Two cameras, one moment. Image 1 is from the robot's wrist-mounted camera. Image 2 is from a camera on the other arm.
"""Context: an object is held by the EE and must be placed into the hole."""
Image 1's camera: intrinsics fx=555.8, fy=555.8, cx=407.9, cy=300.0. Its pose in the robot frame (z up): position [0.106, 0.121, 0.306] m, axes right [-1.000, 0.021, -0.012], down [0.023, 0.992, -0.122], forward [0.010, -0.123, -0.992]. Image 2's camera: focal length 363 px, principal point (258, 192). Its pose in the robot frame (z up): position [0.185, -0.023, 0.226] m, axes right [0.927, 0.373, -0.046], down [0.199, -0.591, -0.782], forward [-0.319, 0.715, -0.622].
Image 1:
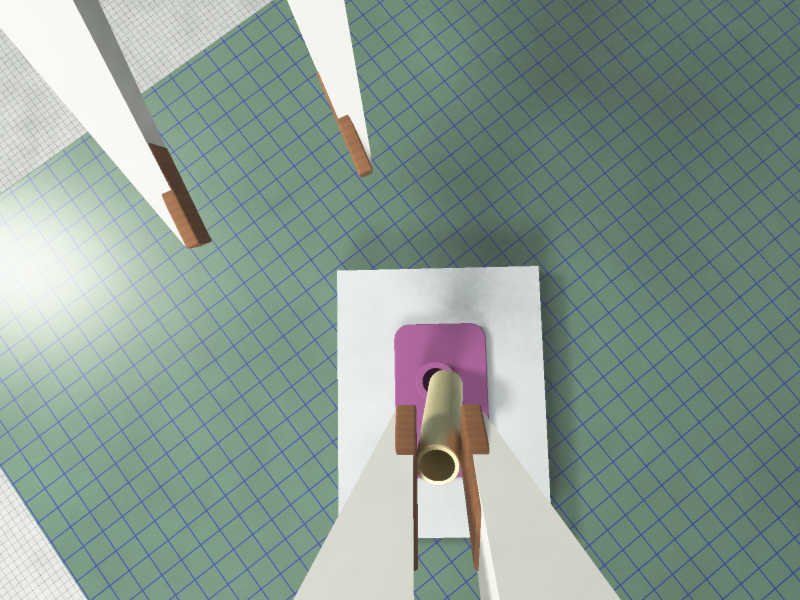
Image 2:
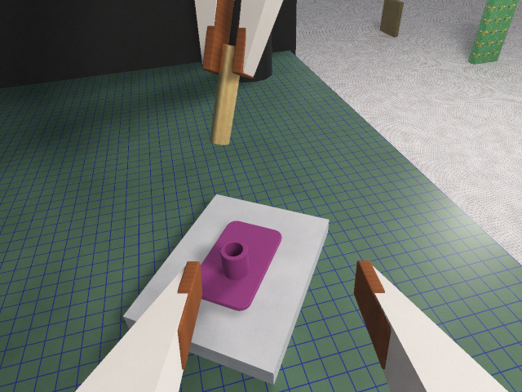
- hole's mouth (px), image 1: (436, 381)
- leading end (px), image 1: (445, 385)
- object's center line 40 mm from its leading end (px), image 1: (439, 446)
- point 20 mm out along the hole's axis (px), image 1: (437, 382)
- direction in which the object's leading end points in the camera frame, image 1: [0.11, -0.24, 0.97]
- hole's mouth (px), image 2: (233, 249)
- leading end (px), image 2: (219, 141)
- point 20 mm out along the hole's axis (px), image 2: (231, 228)
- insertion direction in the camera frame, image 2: [0.05, 0.78, 0.62]
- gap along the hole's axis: 85.8 mm
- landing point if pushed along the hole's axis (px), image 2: (233, 250)
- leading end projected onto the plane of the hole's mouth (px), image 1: (435, 380)
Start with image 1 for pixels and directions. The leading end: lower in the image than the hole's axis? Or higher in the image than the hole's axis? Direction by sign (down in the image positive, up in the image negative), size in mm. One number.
-0.6
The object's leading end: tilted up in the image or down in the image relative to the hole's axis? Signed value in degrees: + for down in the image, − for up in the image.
-21
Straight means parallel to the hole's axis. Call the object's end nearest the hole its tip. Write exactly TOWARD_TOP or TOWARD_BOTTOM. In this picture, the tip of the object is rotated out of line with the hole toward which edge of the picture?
TOWARD_TOP
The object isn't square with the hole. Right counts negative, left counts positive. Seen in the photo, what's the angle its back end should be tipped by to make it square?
-5°
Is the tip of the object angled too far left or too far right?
Too far right
